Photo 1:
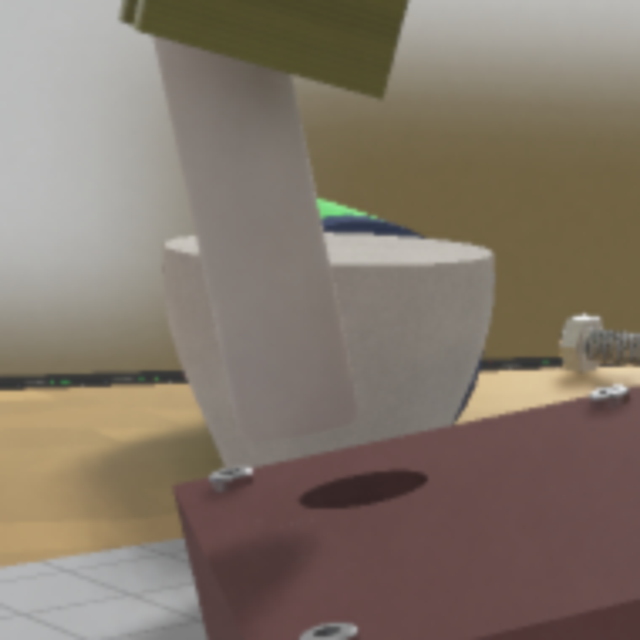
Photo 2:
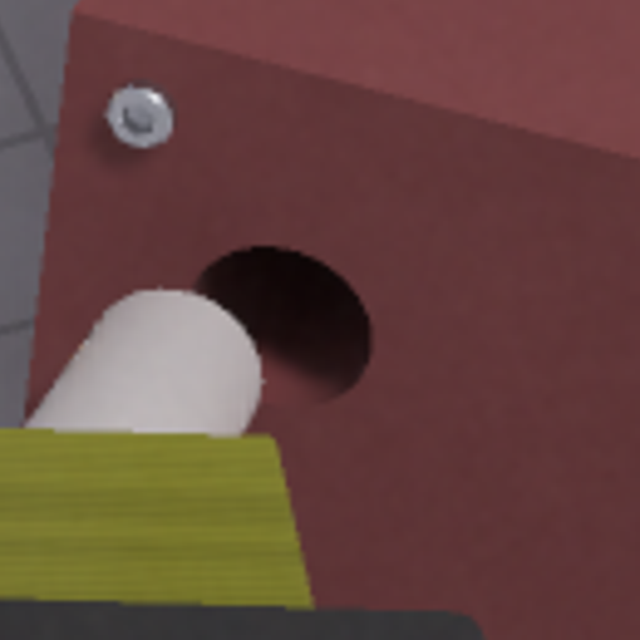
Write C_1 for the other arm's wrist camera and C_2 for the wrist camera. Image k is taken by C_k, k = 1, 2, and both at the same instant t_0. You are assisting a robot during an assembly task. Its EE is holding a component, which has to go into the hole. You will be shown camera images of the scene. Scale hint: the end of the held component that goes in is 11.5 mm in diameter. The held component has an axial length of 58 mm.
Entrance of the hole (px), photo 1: (363, 489)
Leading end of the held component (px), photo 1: (301, 430)
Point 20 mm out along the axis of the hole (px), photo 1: (322, 280)
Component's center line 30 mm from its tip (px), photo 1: (232, 103)
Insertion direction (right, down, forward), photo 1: [0.15, 0.93, 0.33]
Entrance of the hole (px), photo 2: (278, 328)
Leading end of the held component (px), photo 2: (178, 363)
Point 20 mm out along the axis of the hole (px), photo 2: (180, 511)
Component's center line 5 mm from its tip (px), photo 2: (154, 401)
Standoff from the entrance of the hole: 7 mm
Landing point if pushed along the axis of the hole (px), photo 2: (211, 305)
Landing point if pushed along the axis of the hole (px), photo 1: (315, 499)
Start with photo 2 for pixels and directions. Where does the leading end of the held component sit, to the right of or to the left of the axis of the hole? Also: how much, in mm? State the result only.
Left, 5 mm
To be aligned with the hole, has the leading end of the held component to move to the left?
No
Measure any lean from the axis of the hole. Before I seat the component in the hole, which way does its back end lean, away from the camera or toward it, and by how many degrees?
Toward the camera, by 6.2 degrees.
